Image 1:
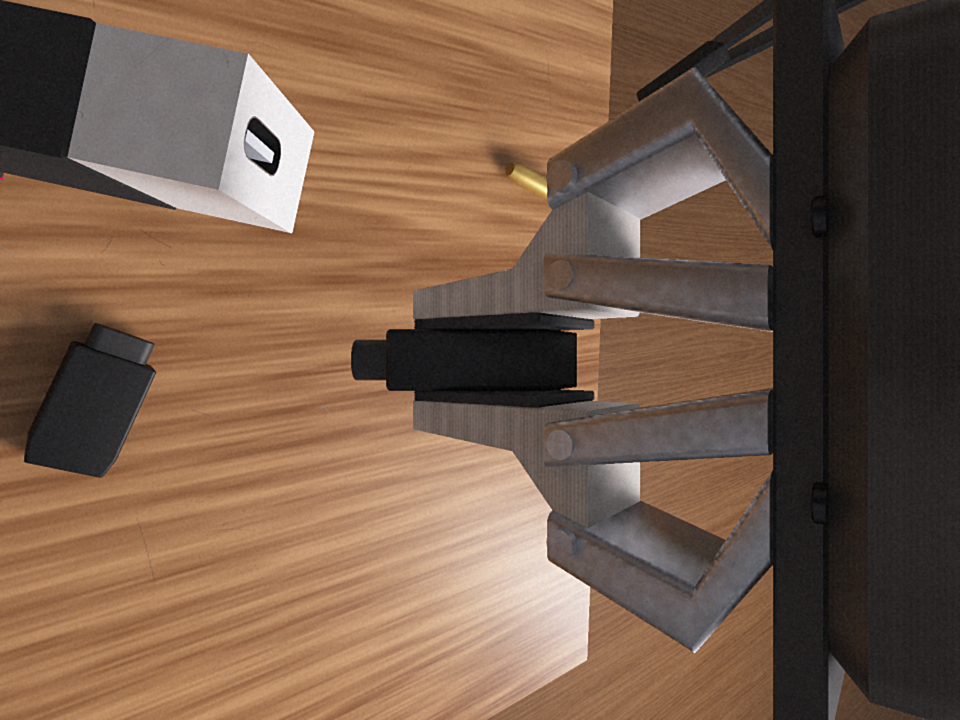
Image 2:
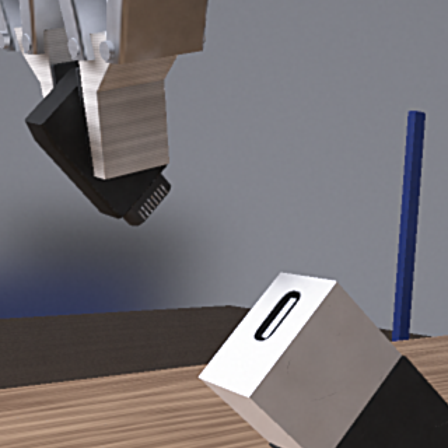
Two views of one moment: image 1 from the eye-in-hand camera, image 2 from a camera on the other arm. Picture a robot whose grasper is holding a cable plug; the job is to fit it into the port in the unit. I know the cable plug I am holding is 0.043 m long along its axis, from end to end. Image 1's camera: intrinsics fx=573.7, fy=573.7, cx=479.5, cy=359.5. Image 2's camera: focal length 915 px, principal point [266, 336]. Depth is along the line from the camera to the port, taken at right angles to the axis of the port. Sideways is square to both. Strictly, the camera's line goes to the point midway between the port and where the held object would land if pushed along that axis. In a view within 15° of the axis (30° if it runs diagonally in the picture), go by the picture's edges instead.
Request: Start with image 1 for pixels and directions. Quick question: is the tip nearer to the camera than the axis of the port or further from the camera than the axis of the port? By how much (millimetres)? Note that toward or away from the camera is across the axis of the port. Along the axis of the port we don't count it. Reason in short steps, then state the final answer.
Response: Image 1: tip at [361, 360], port at [263, 147]
Image 2: tip at [149, 204], port at [277, 315]
Let g be the gap along the axis, d the offset away from image 1's camera, and s the offset downward in image 1
s ≈ 39.2 mm
In image 1 it looks 22.1 mm out along the axis: 0.9 g + 0.43 d - 0.07 s = 22.1
In image 2 it looks -4.4 mm across the axis (right is positive): -0.91 d - 0.4 s = -4.4
Solving: g = 33.5 mm, d = -12.4 mm
Answer: nearer, 12.4 mm

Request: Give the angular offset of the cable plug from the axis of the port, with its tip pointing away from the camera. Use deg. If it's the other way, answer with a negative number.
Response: -2

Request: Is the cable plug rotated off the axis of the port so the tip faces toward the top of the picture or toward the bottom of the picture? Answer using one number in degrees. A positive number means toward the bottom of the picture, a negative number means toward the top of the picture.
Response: 12

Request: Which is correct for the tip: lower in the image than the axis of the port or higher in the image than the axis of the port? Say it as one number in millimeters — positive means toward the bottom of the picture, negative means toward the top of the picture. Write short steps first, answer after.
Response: Tip at [361, 360], port at [263, 147]
Gap along the axis ≈ 33.5 mm
Pushed straight in, it lands at [205, 324]
Its miss has a component of 185.3 px toward the bottom of the picture
Scale that way ≈ 4.72 px/mm
Offset = 185.3 / 4.72 = 39.3 mm
Answer: 39.3
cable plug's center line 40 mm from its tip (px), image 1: [558, 360]
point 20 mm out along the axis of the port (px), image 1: [351, 166]
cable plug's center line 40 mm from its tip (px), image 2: [63, 102]
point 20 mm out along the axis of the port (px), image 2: [230, 266]
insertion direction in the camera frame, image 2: [0.61, 0.62, 0.49]
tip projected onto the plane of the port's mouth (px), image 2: [222, 279]

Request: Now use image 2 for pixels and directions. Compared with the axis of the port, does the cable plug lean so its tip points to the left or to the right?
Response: left

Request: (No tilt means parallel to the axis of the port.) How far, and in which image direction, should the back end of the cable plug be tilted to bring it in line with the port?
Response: 3° to the left
